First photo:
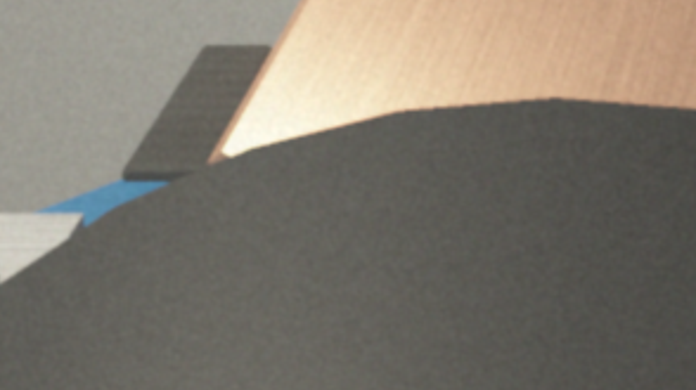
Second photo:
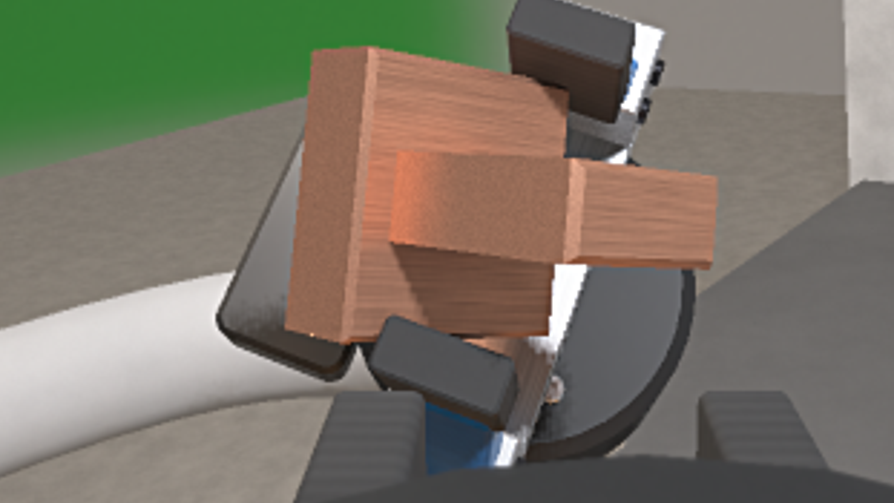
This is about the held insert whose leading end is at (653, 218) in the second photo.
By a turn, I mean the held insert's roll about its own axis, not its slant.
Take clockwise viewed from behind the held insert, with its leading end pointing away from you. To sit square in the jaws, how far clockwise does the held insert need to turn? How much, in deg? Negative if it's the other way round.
-22
